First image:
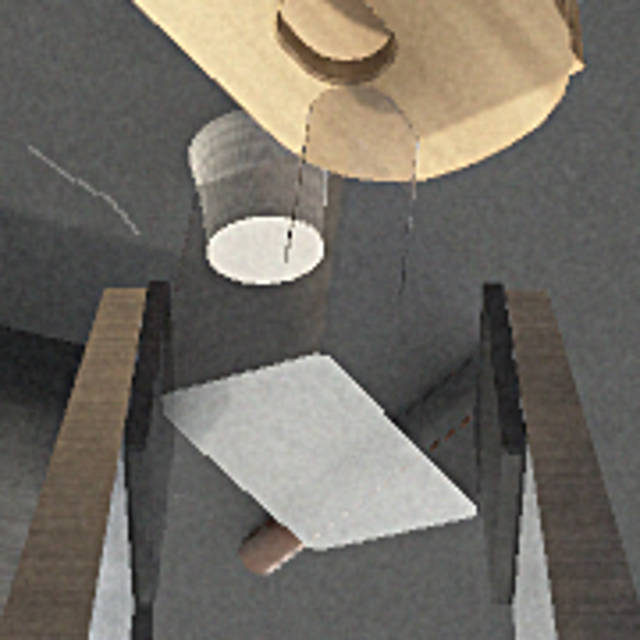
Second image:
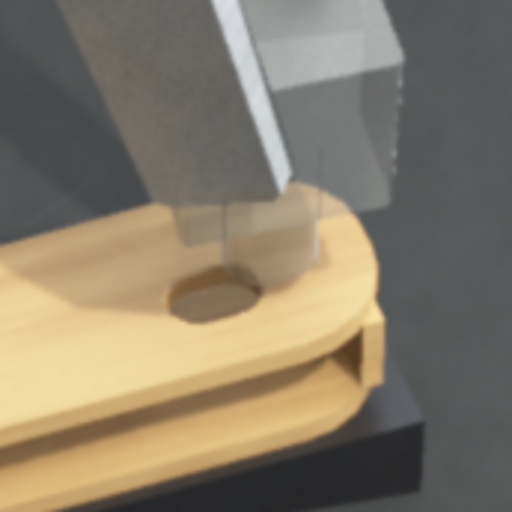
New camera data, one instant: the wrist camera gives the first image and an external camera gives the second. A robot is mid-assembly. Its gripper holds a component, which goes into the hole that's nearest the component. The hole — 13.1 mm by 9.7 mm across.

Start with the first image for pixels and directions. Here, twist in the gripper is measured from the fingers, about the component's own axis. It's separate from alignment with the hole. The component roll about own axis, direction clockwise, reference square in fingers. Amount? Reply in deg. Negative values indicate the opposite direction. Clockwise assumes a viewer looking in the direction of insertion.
-32
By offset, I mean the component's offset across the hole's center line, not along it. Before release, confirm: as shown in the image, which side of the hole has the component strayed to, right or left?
Right
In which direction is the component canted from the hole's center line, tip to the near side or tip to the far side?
Near side
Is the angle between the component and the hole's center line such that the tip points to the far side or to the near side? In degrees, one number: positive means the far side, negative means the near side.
-3
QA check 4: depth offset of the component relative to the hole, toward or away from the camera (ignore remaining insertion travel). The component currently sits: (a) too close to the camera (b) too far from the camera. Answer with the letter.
b
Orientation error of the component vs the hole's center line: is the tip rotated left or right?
Right
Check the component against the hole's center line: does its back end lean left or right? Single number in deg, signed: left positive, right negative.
5
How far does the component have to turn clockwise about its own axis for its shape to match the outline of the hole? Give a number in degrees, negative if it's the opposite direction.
-5
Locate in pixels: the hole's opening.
(334, 37)
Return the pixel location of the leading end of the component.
(364, 125)
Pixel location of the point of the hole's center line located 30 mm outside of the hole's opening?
(324, 259)
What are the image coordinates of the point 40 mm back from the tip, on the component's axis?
(318, 459)
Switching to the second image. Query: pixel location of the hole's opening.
(213, 293)
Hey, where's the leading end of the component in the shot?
(269, 258)
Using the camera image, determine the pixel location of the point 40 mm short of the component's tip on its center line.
(273, 33)
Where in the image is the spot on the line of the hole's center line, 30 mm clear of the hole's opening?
(203, 122)
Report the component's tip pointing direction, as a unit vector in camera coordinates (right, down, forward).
[0.14, 0.51, 0.85]
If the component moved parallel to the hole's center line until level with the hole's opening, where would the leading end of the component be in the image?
(270, 286)
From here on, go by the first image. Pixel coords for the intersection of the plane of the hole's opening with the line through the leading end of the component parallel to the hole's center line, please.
(365, 89)
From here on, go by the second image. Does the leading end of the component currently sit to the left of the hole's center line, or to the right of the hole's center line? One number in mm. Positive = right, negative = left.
7.8
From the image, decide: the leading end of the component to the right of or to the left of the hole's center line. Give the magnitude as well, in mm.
Right, 7.8 mm
